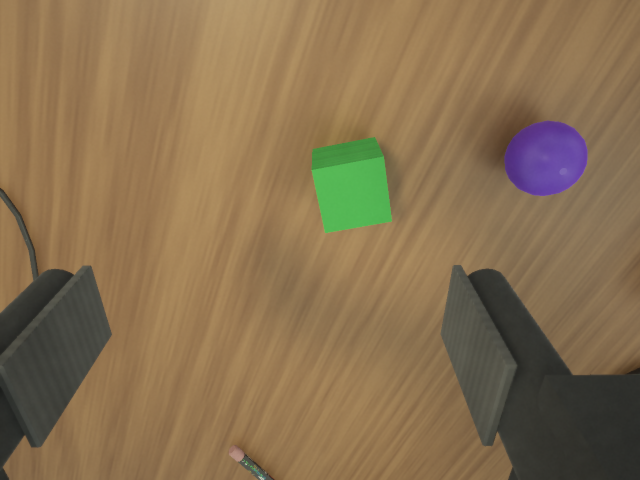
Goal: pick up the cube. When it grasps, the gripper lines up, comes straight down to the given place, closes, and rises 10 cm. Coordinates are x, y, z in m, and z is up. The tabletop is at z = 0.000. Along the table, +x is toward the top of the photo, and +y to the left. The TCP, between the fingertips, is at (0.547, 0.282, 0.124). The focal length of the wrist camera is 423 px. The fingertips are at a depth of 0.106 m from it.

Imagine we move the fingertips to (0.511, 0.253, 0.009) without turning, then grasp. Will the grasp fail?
Yes

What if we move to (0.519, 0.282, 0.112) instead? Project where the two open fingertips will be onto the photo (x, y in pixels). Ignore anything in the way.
(143, 350) and (422, 349)

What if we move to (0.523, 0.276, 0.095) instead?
(176, 303) and (430, 302)

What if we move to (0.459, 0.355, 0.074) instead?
(38, 390) and (227, 389)

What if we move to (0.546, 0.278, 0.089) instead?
(164, 236) and (429, 236)
